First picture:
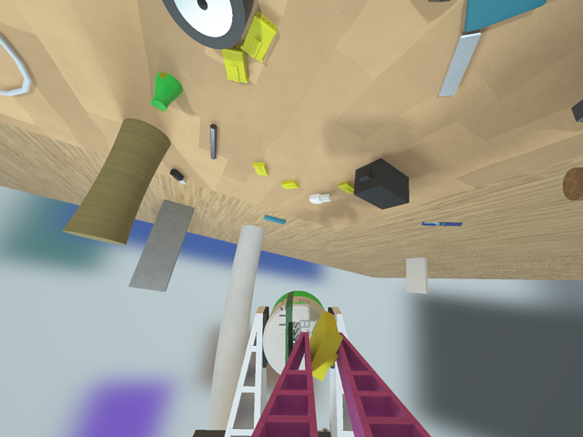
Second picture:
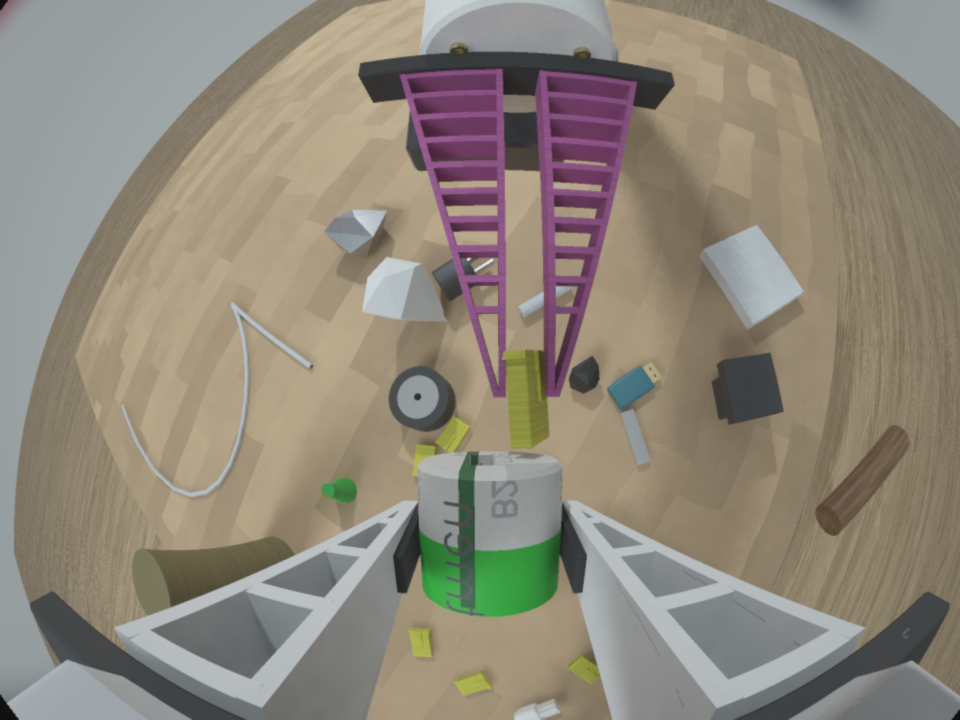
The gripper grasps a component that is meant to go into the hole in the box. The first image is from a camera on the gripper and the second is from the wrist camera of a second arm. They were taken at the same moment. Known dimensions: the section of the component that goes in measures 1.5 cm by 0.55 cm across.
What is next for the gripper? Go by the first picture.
Tilt the component's tail end 4° to the right and 3° nearer to the camera, pivoting on its tip. Twist it 27° anticlockwise, as seen from its tail end. Move the component 14 mm to the left and 5 mm further from the camera. Then push it straight in.
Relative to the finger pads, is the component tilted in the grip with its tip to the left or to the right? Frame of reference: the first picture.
right
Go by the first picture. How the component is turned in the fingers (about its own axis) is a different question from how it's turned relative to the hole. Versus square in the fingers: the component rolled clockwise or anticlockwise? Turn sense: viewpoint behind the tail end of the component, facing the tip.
clockwise
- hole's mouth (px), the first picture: (294, 339)
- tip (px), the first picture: (321, 327)
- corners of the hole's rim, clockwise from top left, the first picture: (287, 322), (300, 322), (300, 357), (287, 357)
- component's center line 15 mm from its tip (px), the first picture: (323, 343)
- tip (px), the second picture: (531, 442)
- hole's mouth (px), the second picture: (480, 459)
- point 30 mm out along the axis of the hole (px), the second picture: (480, 336)
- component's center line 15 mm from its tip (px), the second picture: (527, 385)
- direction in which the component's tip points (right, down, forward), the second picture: [0.07, 1.00, -0.06]
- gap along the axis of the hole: 3 mm
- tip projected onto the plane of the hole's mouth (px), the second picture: (531, 455)
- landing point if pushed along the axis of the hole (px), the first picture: (321, 324)
